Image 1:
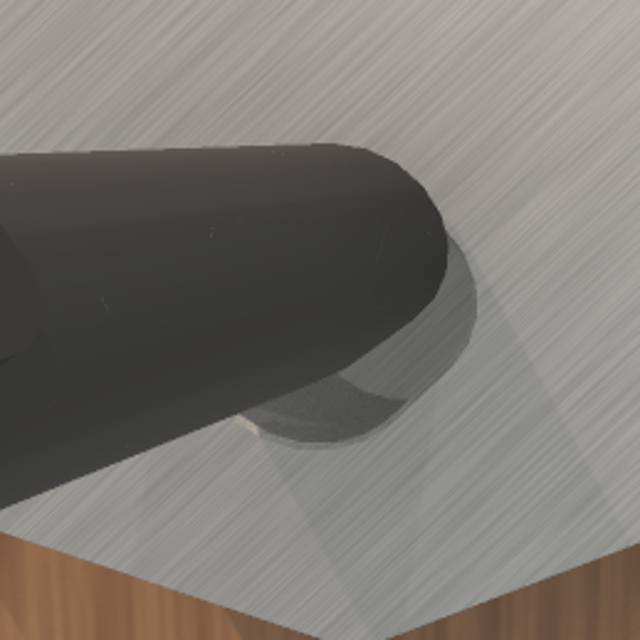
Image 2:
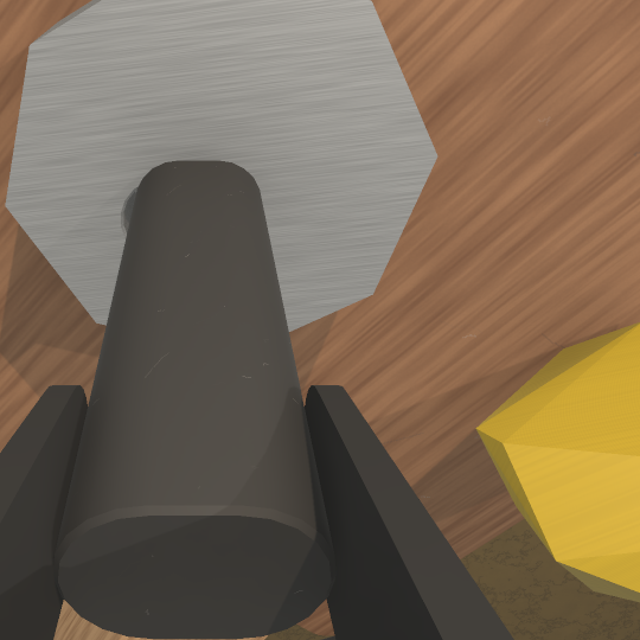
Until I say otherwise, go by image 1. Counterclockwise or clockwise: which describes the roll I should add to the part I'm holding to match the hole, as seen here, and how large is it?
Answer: Counterclockwise, 7°.
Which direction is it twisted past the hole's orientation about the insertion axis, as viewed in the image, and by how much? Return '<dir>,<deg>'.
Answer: clockwise,7
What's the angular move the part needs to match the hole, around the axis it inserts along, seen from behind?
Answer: 7 degrees counterclockwise
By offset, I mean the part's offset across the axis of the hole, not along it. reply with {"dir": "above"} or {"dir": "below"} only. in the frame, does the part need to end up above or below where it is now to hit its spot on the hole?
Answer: {"dir": "below"}
